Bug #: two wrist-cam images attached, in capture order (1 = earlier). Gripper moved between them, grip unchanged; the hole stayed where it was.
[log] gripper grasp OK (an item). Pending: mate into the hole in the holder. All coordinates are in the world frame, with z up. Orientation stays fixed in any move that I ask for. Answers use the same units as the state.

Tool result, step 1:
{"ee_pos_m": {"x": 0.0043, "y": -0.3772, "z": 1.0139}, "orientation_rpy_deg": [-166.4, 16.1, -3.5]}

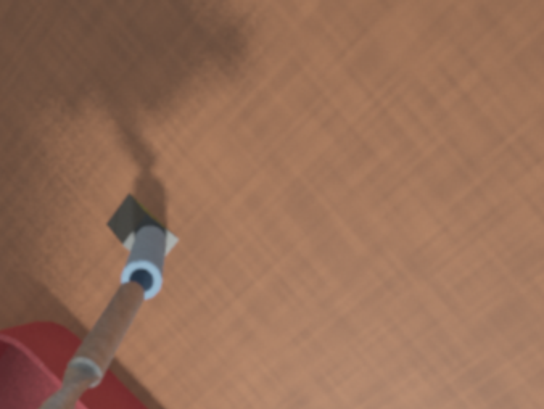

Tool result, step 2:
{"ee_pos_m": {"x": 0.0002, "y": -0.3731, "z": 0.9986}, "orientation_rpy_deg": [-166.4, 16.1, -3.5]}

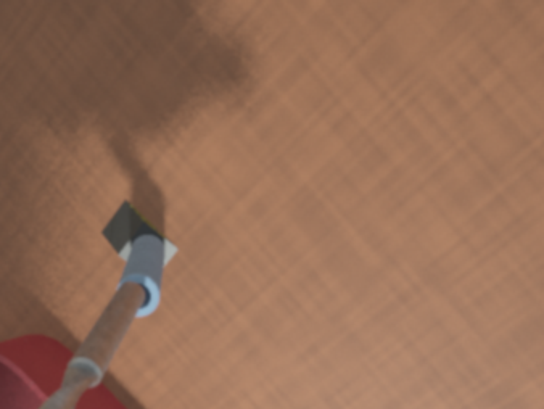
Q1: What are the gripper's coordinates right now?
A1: {"x": 0.0002, "y": -0.3731, "z": 0.9986}
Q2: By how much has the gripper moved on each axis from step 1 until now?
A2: {"x": -0.0041, "y": 0.0041, "z": -0.0153}
